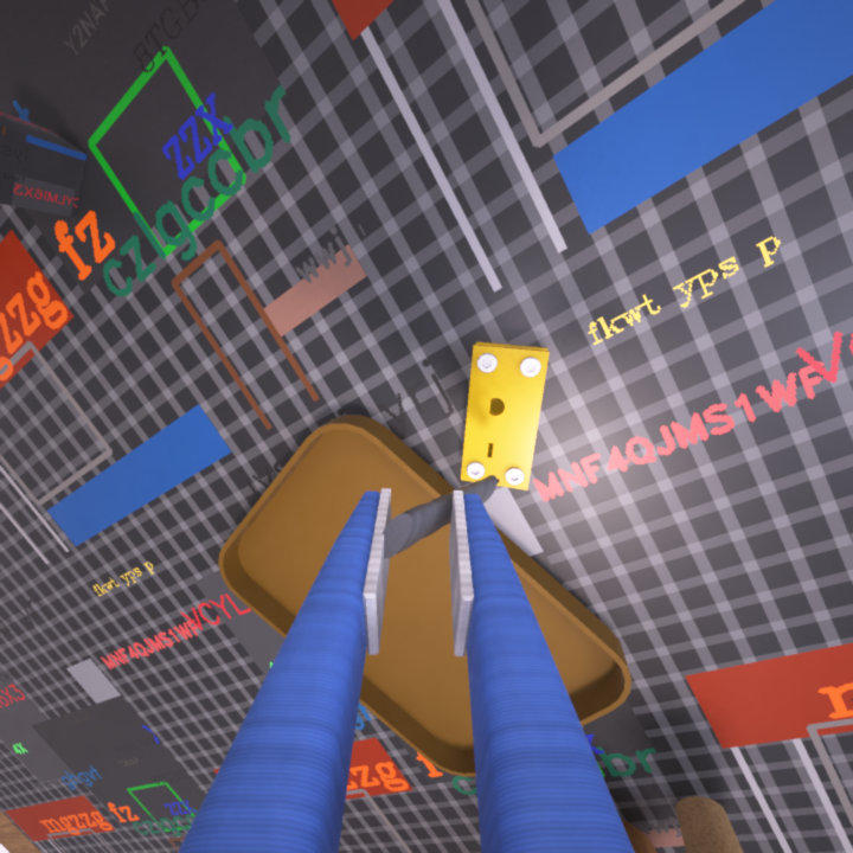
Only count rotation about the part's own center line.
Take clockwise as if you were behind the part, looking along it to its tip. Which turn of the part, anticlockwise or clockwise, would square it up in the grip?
anticlockwise

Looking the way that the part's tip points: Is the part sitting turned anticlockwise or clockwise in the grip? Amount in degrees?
clockwise, 35°

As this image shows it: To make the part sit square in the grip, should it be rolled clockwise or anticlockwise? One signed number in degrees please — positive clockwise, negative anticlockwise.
-35
